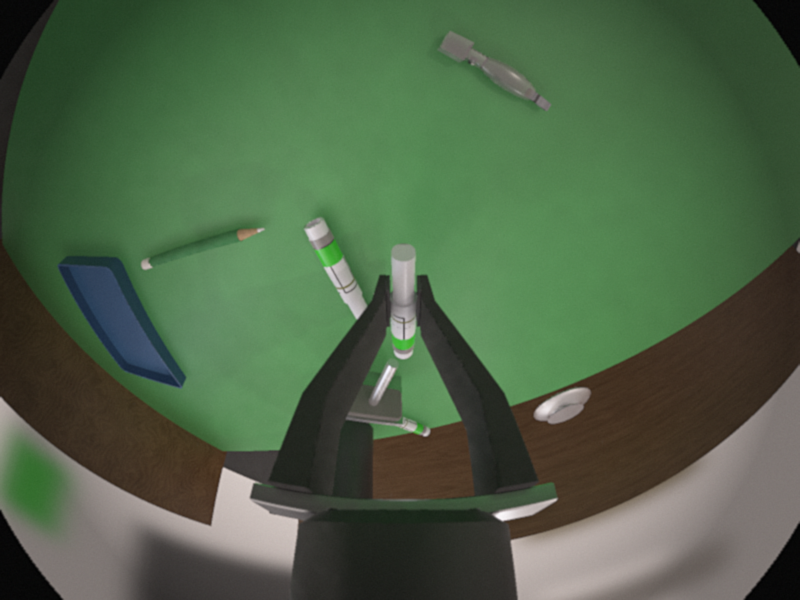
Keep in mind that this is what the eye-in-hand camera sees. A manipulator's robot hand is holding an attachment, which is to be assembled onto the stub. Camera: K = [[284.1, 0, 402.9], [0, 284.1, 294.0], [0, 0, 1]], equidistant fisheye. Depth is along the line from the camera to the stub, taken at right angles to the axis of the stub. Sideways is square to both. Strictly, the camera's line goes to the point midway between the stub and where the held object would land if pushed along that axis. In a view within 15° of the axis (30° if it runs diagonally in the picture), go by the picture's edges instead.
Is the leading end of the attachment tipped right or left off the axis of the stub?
right

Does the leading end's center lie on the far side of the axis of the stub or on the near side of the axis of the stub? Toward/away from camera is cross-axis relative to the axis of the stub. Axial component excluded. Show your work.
Leading end at (403, 350), stub at (393, 363)
Gap along the axis ≈ 13.5 mm
Pushed straight on, it lands at (397, 361)
Its miss has a component of 3.1 px to the far side
Scale that way ≈ 1.06 px/mm
Offset = 3.1 / 1.06 = 2.9 mm
Answer: far side

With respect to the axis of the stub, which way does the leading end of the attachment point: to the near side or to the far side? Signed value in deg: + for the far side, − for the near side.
18

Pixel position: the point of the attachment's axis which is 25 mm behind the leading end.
(403, 332)

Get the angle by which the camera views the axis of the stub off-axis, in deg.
40

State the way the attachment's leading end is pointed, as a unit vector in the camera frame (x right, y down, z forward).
[0.00, 0.62, 0.78]

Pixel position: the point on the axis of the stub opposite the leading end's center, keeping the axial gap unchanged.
(398, 351)
